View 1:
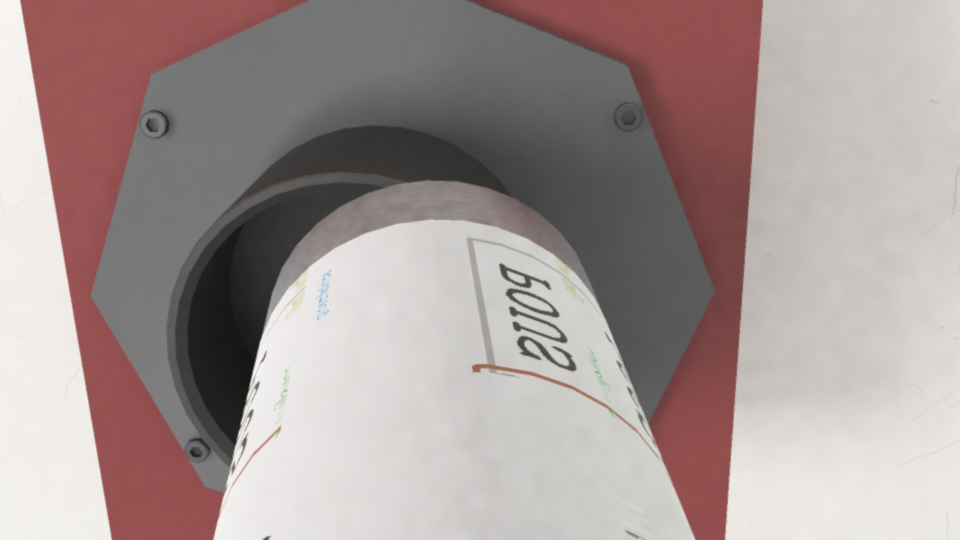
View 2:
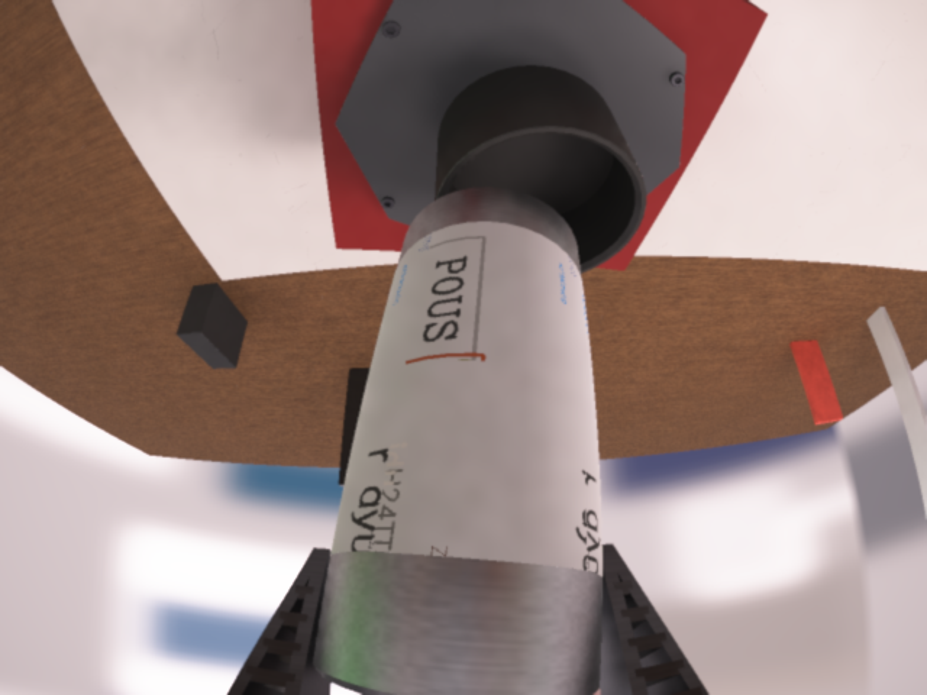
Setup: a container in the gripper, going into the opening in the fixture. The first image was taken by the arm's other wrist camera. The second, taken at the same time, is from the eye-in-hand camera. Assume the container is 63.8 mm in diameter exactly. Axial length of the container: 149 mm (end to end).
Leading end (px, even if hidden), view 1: [433, 329]
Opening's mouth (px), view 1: [353, 356]
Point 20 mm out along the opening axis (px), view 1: [337, 399]
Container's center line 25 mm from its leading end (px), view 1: [438, 398]
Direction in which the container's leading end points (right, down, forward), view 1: [-0.08, -0.43, 0.90]
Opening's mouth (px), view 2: [542, 217]
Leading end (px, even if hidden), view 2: [490, 257]
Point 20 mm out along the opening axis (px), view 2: [550, 257]
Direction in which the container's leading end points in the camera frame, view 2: [0.09, -0.80, 0.59]
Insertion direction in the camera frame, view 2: [-0.01, -0.87, 0.49]
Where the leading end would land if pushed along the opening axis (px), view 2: [488, 233]
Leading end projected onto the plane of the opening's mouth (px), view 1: [438, 306]
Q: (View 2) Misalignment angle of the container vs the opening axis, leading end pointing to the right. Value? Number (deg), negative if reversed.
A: 4
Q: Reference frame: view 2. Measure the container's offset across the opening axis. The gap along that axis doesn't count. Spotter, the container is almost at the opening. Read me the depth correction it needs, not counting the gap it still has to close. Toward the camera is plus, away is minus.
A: +5.3 mm
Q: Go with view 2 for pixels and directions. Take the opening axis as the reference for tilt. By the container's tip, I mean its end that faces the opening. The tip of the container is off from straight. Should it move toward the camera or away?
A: toward
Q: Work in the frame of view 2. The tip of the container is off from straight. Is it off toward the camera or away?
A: away
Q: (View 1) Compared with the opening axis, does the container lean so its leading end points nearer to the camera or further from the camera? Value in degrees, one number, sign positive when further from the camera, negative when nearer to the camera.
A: -4
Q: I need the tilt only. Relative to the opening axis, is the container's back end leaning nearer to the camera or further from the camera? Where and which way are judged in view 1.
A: Further
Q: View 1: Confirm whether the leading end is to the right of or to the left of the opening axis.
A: Right
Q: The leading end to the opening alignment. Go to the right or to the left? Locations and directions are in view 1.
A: Left
